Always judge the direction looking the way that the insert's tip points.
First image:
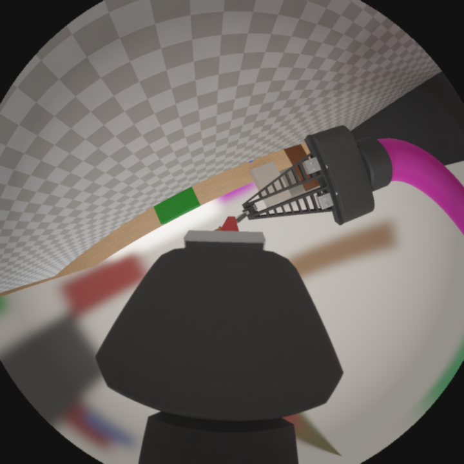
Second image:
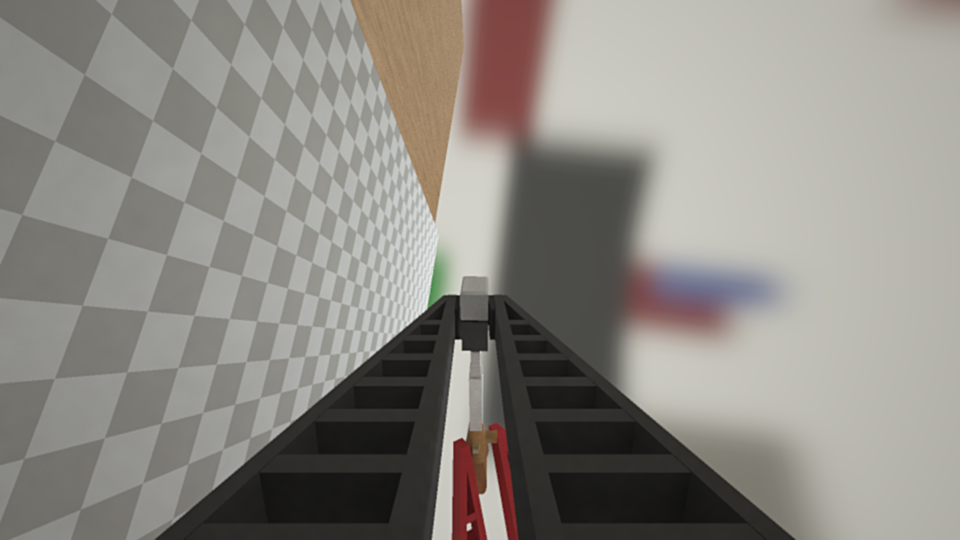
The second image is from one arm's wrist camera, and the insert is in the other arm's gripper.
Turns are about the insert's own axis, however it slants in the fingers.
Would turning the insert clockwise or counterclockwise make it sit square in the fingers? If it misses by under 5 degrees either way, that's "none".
Clockwise
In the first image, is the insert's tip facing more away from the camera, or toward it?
Away
